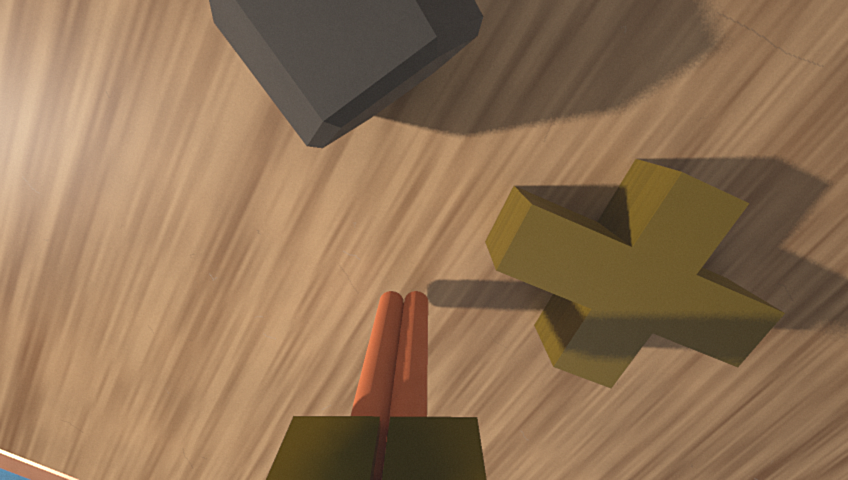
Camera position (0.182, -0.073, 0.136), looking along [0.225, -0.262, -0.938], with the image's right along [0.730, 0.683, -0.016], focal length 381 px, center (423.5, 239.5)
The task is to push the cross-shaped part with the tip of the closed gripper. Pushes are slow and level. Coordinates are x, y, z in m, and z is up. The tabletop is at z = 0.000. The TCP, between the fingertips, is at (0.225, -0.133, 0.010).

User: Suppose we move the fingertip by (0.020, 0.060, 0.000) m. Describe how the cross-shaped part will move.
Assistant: It slides, and turns clockwise by about 30° (seen from above).

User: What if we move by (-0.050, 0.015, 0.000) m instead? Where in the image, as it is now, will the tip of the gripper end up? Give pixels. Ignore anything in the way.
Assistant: (323, 187)

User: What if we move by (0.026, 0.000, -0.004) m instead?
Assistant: (452, 338)
